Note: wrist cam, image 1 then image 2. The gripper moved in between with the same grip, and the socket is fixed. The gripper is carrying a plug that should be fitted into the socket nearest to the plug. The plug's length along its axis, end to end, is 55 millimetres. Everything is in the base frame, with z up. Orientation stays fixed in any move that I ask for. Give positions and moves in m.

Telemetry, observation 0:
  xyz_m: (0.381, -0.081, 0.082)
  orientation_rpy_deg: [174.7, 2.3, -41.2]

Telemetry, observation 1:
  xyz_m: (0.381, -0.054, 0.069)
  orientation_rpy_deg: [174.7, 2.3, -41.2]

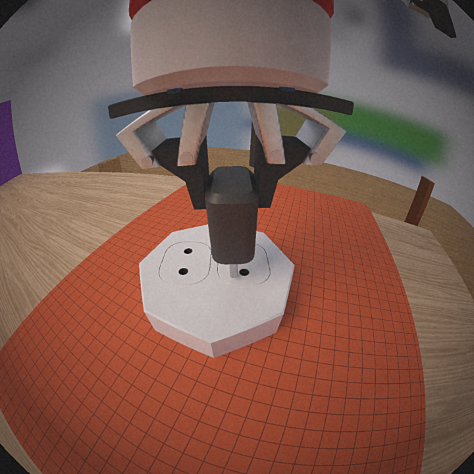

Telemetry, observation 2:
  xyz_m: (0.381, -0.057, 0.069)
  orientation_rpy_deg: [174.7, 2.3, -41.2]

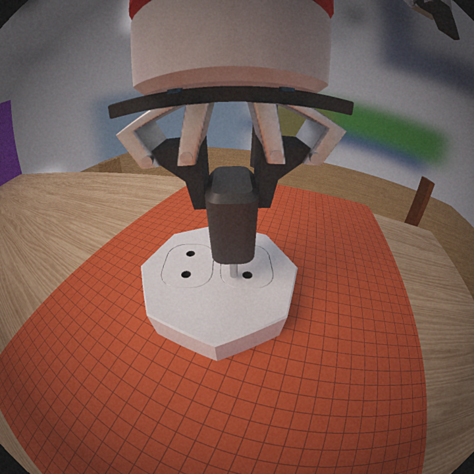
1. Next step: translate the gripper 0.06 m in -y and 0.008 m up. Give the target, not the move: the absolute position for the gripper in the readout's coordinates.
(0.381, -0.117, 0.077)
